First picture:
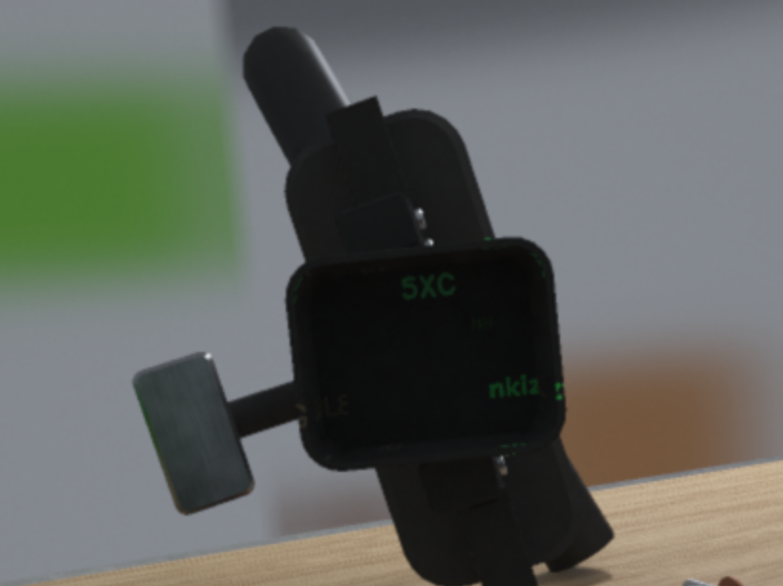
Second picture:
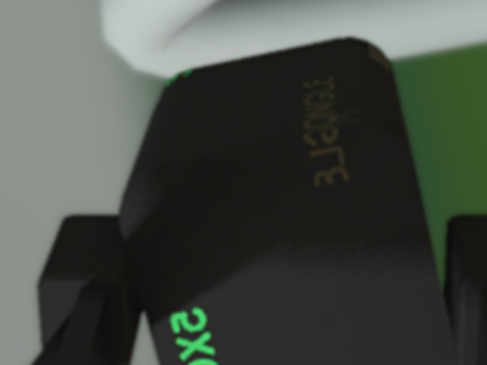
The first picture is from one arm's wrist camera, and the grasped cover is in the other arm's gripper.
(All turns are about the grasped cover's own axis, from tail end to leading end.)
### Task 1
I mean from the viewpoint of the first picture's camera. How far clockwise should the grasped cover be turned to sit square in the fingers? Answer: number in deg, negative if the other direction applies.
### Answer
-13
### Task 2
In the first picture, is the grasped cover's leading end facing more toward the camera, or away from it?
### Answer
Toward
